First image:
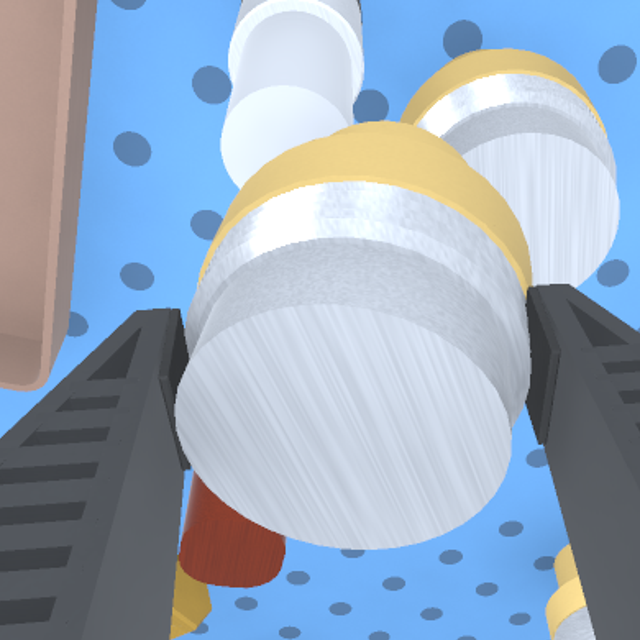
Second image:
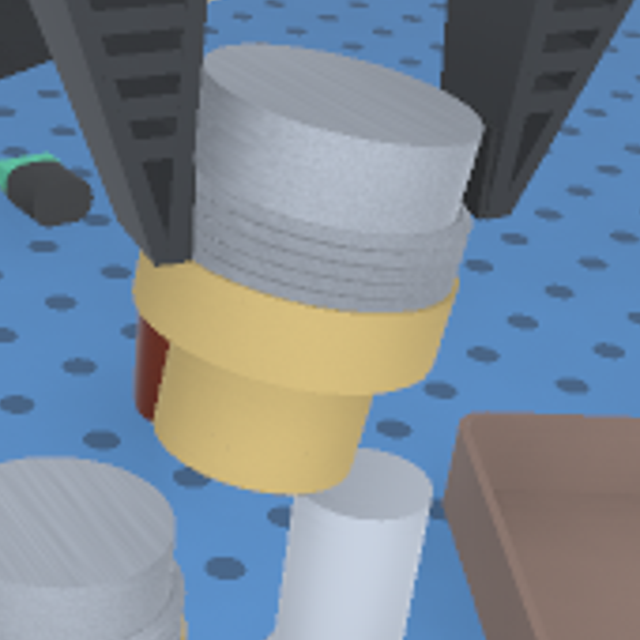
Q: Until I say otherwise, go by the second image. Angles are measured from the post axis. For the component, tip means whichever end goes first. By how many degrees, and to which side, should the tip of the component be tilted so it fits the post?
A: 7° to the right
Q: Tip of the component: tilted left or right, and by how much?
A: Left by 7°
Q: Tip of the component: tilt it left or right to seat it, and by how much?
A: Right by 7°
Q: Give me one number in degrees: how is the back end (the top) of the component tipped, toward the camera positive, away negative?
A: -4°
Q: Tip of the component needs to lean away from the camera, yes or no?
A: Yes
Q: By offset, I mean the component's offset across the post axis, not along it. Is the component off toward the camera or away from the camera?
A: away from the camera
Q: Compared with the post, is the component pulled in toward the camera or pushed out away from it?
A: Pushed out
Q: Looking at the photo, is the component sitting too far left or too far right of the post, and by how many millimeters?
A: Too far left, 20 mm
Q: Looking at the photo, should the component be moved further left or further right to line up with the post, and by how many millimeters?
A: Further right, 20 mm
